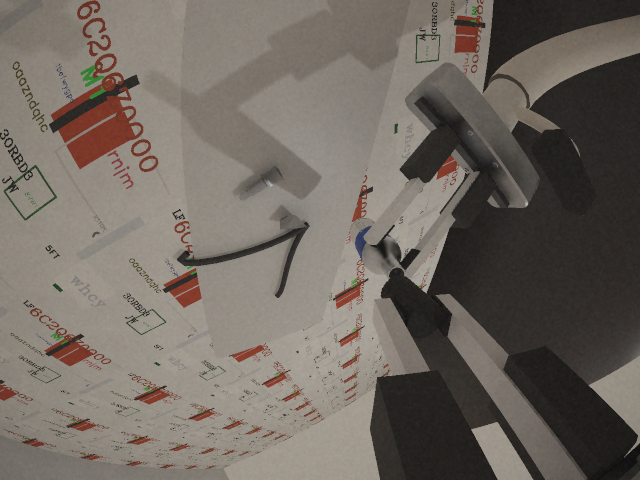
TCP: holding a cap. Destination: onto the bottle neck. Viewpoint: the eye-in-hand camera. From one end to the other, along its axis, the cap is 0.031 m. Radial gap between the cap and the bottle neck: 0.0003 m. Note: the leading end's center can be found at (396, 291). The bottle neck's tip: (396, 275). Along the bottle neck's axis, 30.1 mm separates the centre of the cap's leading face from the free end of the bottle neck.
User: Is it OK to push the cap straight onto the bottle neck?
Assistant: Not yet. Swing the cap's tail end 10° to the left, pivoting on its leading end. Shift the cap 9 mm to the right and 2 mm toward the bottom of the picture. Then slide it straight on.
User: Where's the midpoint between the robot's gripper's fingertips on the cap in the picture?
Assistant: (411, 306)
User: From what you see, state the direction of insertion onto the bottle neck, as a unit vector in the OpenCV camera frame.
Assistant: [-0.03, -0.25, 0.97]
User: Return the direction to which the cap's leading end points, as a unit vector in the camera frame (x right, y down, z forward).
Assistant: [-0.19, -0.28, 0.94]
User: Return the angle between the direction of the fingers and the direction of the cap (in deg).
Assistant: 10°
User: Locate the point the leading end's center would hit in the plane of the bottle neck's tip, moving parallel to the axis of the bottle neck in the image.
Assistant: (383, 271)
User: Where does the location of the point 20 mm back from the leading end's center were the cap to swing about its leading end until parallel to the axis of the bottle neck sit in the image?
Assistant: (408, 309)
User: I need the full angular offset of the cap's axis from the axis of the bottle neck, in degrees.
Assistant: 10°
